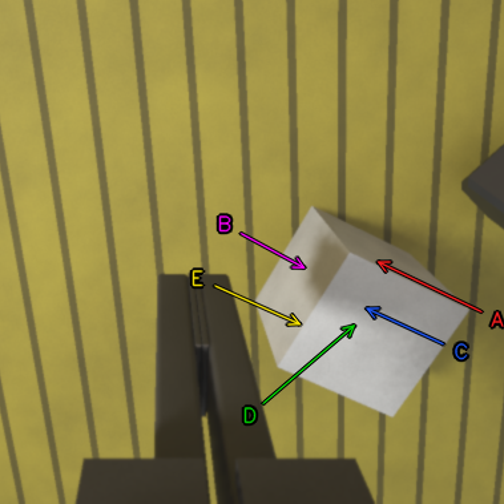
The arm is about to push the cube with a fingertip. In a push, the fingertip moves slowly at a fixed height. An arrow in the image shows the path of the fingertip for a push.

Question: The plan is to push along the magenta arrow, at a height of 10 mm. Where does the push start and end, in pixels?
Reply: From (240, 233) to (303, 267)

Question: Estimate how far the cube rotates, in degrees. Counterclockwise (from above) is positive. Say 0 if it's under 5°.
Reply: 0
